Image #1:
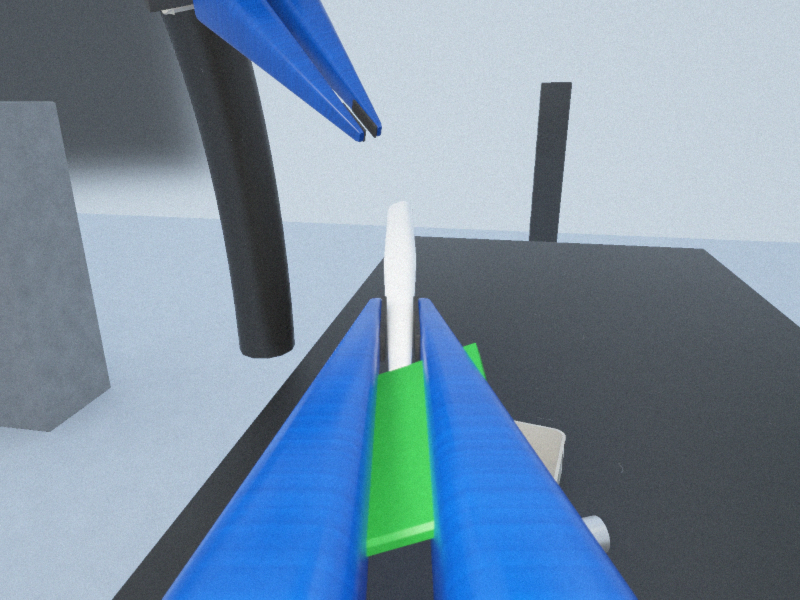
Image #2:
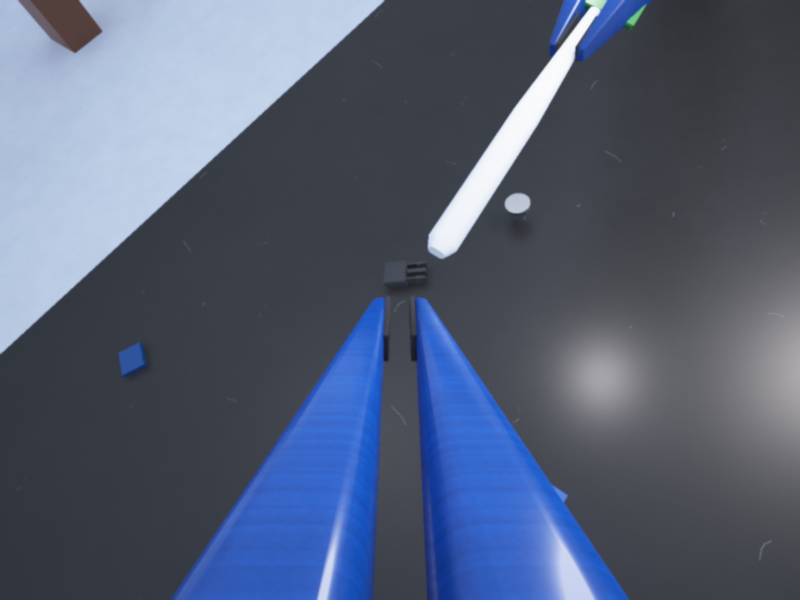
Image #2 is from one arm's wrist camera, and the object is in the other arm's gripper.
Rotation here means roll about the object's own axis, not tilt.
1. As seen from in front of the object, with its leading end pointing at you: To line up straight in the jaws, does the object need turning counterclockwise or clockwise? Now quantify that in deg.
Counterclockwise, 20.8°
